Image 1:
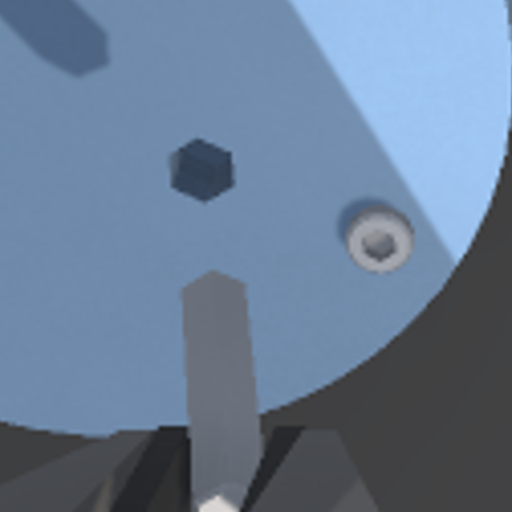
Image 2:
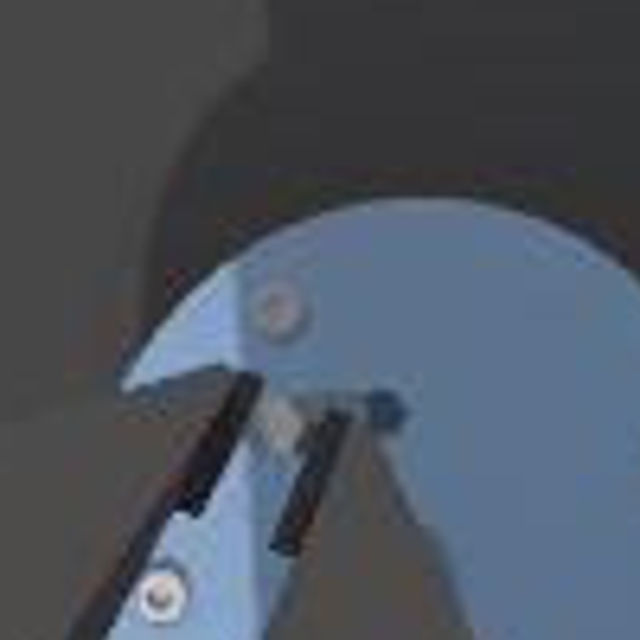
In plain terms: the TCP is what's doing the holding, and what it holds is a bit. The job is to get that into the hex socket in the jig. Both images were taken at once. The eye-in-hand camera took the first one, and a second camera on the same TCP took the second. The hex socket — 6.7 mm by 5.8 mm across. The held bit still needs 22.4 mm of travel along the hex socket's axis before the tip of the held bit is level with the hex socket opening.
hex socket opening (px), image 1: (201, 170)
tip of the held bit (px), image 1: (214, 299)
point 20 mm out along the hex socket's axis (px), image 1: (166, 281)
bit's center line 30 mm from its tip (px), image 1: (230, 505)
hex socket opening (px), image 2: (380, 415)
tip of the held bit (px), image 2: (343, 415)
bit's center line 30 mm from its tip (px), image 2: (277, 427)
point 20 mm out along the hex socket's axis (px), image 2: (379, 432)
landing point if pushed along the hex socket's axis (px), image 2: (348, 398)
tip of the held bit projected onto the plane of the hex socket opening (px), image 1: (248, 174)
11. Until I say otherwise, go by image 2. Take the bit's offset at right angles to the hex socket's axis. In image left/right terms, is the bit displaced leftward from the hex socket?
Yes
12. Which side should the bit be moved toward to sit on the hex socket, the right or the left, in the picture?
right
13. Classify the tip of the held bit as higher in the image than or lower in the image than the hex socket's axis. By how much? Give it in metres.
higher, 0.0020 m
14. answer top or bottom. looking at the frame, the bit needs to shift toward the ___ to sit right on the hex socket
bottom
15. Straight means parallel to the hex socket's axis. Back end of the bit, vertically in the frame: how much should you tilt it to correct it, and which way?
3°, down
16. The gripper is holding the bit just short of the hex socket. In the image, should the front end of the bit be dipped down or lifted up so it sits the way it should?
up
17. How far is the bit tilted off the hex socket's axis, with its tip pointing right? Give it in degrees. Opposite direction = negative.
+10
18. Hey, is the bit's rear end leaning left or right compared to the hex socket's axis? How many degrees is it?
left, 10°
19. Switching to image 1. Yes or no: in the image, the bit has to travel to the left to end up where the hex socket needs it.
Yes
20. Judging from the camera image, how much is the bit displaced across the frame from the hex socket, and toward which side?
4.2 mm toward the right
